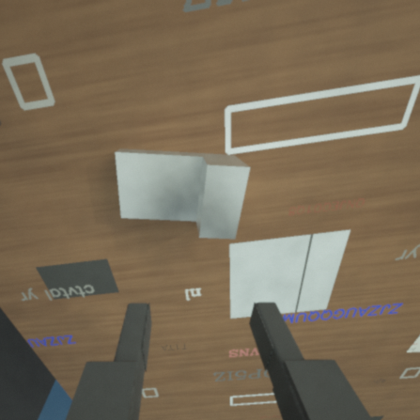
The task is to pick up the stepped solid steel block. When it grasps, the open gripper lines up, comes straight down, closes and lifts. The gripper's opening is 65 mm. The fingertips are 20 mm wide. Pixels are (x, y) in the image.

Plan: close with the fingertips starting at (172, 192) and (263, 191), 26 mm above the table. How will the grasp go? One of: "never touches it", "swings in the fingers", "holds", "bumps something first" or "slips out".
holds
